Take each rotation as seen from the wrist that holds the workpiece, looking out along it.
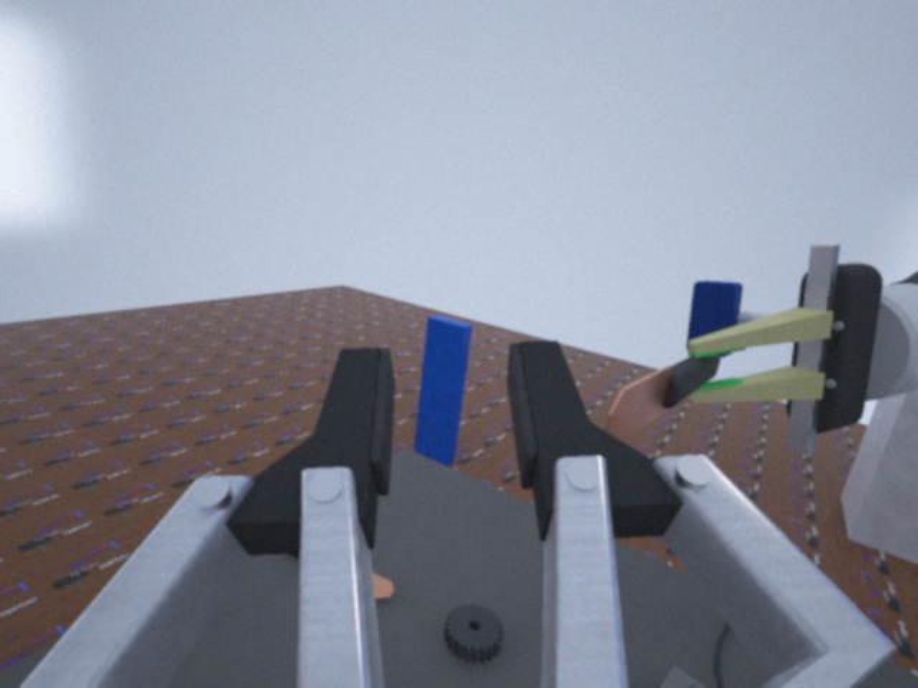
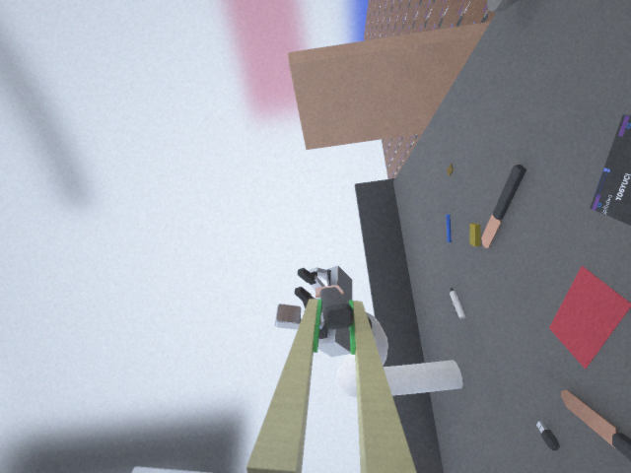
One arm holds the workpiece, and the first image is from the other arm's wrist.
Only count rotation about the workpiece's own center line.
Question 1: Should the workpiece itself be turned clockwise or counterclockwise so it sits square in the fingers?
Clockwise
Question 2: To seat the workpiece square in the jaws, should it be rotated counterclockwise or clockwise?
Clockwise
